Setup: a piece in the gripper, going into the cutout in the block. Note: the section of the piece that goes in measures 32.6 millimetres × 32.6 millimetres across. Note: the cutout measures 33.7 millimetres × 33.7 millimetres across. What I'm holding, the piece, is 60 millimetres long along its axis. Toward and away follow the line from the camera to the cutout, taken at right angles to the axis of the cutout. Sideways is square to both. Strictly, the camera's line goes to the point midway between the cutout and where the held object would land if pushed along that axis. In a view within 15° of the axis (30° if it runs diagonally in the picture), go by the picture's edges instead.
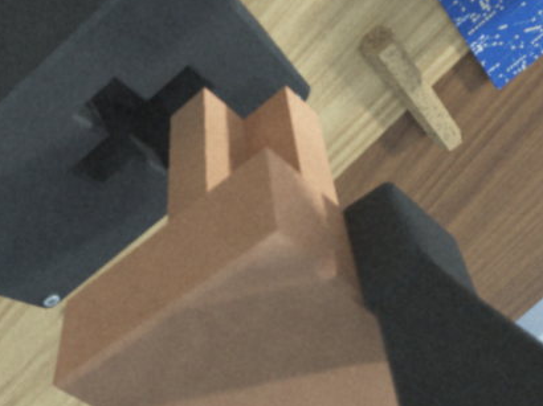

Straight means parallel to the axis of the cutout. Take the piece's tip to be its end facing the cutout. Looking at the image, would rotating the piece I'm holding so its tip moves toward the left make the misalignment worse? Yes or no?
No
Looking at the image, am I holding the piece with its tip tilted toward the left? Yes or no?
No
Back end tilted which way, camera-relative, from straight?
Toward the camera.
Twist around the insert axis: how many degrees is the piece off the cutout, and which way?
9°, counterclockwise
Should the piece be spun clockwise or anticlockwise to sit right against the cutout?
clockwise
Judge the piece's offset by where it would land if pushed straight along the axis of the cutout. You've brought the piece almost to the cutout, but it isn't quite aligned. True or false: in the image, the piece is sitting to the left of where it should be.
False
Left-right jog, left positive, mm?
16 mm
